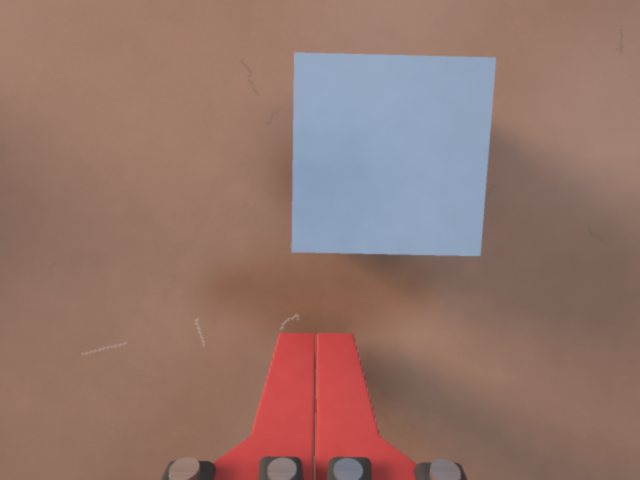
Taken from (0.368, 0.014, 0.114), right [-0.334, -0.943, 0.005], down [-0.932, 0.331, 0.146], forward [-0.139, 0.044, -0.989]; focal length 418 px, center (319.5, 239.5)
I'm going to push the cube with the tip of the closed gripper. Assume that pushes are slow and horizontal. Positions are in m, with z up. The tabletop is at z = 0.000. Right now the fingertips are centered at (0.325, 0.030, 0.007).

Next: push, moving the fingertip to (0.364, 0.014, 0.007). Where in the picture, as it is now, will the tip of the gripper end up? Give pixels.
(324, 193)

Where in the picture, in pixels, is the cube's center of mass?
(376, 161)

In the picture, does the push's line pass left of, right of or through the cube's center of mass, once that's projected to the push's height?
Left of it

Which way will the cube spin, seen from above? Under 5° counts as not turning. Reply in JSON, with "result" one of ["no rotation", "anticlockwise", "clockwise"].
{"result": "clockwise"}
